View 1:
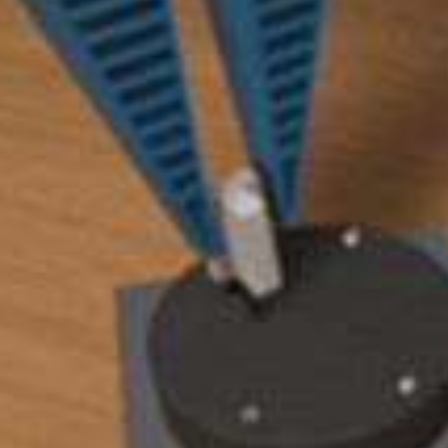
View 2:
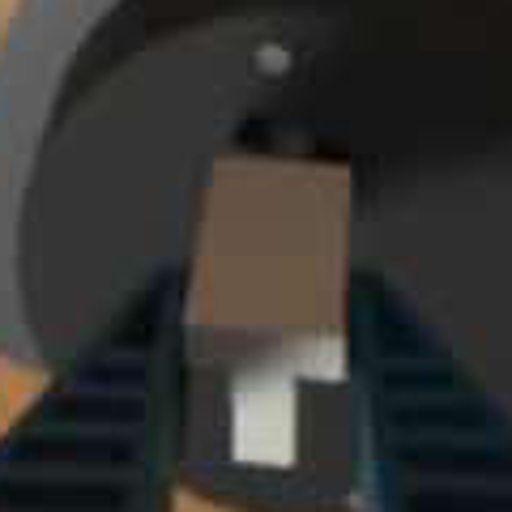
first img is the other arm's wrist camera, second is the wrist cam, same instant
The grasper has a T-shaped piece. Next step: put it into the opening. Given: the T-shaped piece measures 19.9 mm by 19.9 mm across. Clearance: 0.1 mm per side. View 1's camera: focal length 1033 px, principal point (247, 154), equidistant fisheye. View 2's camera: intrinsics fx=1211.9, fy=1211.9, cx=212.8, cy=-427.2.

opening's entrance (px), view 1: (257, 298)
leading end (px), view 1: (253, 274)
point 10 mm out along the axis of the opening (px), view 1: (253, 274)
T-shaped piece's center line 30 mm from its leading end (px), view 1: (235, 198)
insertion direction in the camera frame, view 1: [0.12, 0.83, 0.54]
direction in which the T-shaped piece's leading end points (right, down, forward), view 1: [0.18, 0.82, 0.55]
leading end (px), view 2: (282, 219)
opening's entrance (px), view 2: (280, 184)
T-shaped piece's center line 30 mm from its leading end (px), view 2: (263, 391)
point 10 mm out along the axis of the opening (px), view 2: (278, 232)
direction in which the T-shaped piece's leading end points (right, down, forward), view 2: [0.13, -0.21, 0.97]
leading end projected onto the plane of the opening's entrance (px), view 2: (283, 177)
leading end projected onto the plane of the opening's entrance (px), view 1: (256, 295)

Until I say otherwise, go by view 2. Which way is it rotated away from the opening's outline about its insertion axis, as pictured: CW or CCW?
CCW

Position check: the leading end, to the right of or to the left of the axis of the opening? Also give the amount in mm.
right, 0.5 mm

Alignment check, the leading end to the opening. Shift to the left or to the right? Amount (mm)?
left, 0.5 mm
